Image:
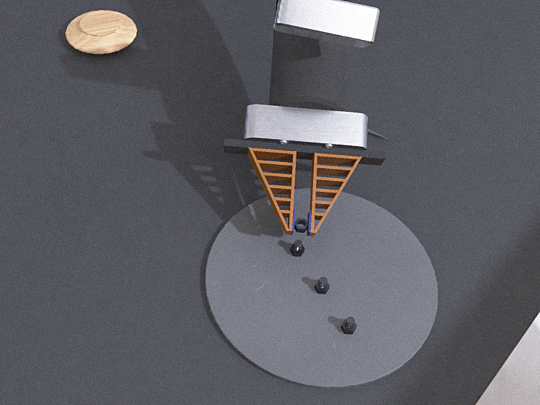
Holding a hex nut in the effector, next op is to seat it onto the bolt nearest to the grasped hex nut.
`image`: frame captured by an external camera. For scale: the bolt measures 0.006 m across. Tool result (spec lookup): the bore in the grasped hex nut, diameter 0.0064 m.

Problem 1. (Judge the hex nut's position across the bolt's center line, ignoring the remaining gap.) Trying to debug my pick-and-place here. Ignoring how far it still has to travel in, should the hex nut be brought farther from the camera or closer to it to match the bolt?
Closer
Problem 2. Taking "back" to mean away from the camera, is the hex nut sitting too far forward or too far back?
too far back
